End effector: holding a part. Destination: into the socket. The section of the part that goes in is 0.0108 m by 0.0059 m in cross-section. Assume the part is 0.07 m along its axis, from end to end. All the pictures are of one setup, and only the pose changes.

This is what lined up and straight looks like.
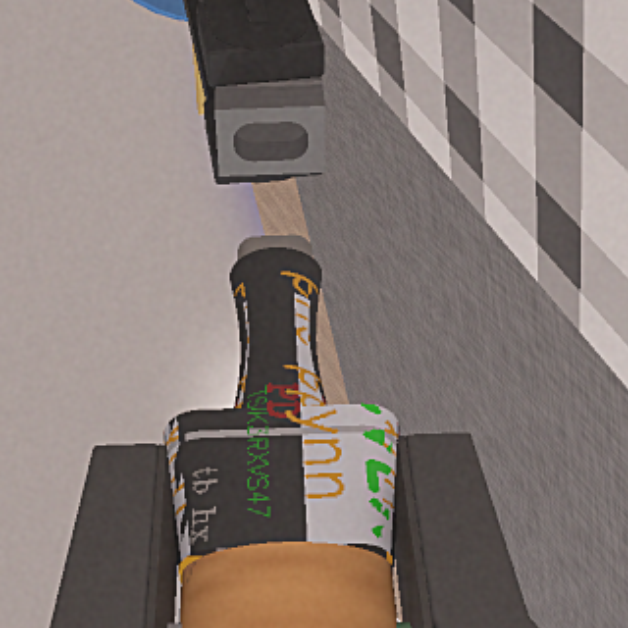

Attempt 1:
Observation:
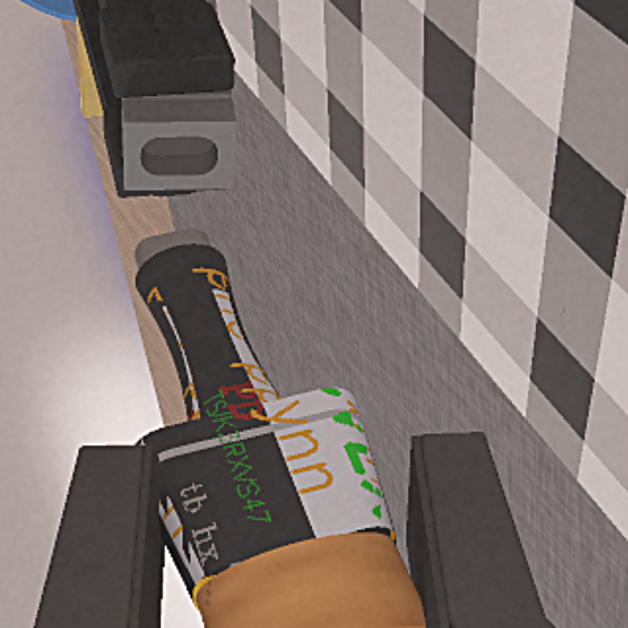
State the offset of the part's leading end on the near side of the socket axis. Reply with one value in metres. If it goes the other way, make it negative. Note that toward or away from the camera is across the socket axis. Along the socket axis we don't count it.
+0.001
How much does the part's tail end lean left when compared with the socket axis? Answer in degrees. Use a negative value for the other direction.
-11
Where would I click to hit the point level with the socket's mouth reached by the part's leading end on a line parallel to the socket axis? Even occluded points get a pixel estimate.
(163, 150)
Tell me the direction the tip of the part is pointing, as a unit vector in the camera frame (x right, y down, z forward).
[-0.29, -0.62, 0.73]
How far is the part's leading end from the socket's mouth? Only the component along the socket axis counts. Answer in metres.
0.025 m

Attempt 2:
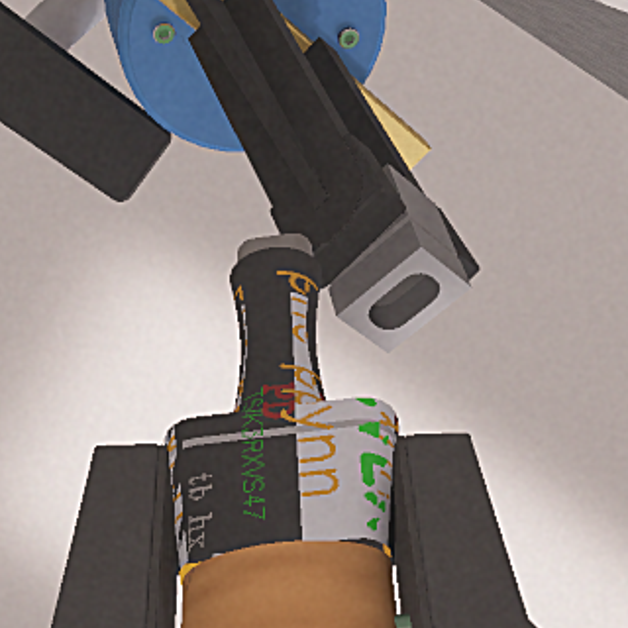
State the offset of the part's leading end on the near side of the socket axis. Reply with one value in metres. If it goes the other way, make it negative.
+0.021
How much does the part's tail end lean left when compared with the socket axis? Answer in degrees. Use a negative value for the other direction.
+7
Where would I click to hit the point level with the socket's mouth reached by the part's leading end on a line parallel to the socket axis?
(270, 235)
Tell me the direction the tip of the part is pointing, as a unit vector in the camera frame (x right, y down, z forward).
[-0.02, -0.61, 0.79]
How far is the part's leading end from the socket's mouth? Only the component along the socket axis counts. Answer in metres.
0.004 m
